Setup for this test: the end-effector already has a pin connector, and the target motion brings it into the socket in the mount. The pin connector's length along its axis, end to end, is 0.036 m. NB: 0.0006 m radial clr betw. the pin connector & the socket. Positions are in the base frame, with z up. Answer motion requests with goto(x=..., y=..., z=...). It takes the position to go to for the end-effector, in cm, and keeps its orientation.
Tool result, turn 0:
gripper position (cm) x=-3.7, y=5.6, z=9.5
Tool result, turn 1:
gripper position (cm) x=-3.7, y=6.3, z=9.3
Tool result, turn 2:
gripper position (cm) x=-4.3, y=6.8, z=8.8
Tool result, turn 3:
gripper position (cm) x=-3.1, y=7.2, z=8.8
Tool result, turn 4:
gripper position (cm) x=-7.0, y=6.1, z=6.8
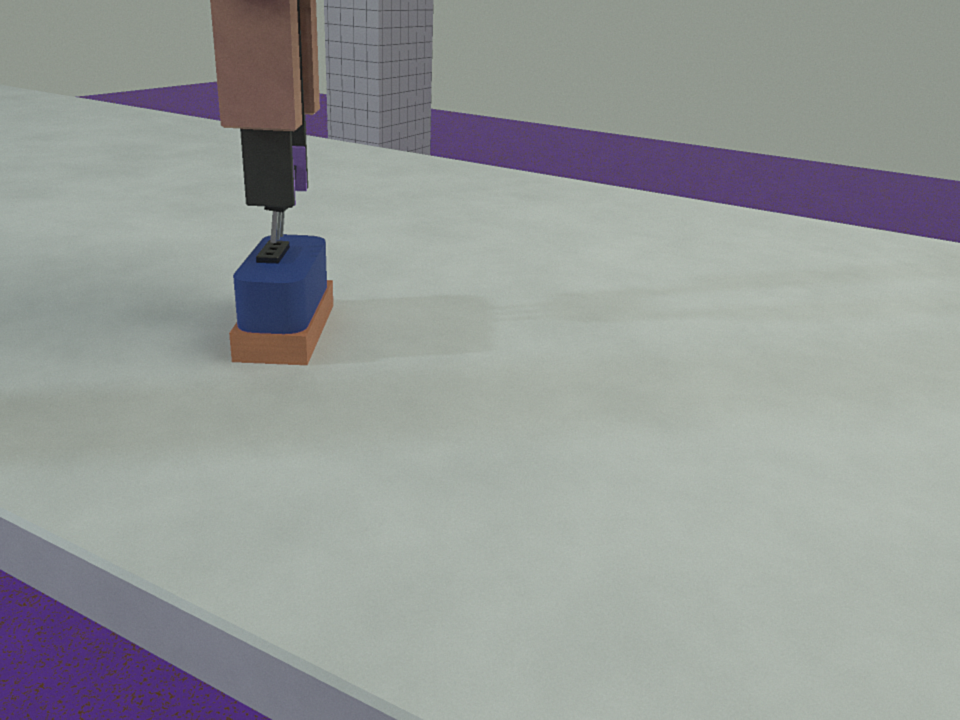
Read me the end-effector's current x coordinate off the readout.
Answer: -7.0

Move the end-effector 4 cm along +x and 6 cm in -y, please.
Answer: goto(x=-3.0, y=0.1, z=6.8)

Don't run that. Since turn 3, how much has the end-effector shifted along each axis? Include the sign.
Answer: x=-3.9, y=-1.1, z=-2.0
